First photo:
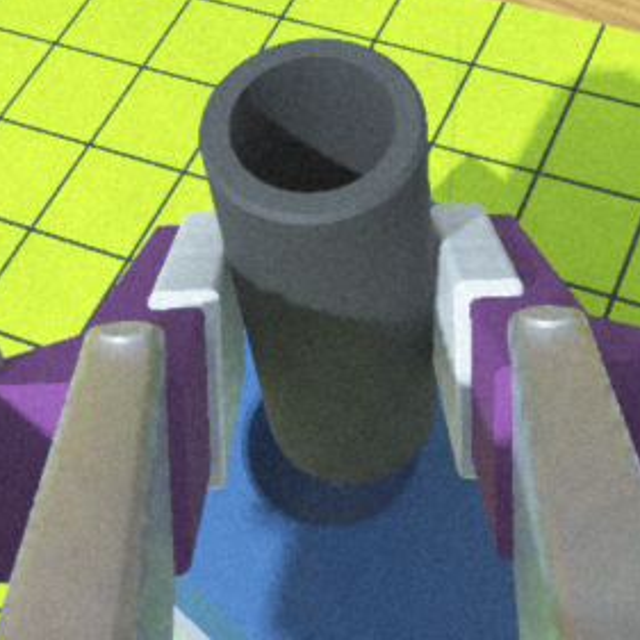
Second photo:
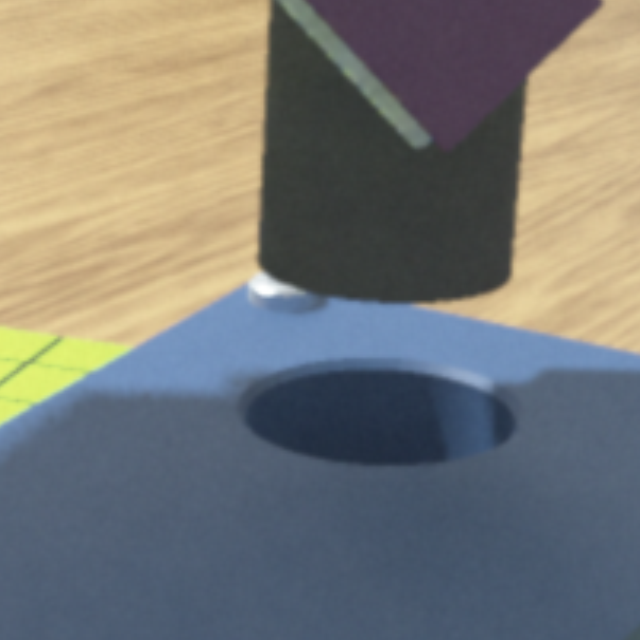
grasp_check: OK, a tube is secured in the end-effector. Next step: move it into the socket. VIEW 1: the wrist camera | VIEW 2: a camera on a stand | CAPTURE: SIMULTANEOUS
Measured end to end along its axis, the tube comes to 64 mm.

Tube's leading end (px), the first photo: (352, 402)
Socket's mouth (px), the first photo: (333, 438)
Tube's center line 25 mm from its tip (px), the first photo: (339, 312)
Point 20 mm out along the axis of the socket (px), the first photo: (331, 380)
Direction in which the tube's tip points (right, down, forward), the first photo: [0.03, 0.60, 0.80]
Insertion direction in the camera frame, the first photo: [-0.03, 0.57, 0.82]
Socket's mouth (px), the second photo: (380, 409)
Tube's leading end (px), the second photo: (384, 267)
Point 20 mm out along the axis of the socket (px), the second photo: (389, 199)
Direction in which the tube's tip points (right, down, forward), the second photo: [-0.04, 0.89, 0.45]
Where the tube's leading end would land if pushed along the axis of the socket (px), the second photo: (378, 421)
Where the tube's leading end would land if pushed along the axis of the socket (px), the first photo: (352, 443)
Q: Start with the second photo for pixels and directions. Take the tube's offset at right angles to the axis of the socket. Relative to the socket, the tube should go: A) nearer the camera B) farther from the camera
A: B
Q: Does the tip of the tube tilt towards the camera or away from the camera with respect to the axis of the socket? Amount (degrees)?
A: 4° towards
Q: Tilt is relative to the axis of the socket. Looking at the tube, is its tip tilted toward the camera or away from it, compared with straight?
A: toward
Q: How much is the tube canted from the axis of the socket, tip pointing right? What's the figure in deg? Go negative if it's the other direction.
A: -1
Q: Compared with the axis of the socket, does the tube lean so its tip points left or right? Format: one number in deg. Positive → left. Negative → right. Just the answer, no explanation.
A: +1
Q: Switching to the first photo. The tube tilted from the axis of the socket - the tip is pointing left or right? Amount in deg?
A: 3° right
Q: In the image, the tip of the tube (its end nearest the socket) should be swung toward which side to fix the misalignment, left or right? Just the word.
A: left
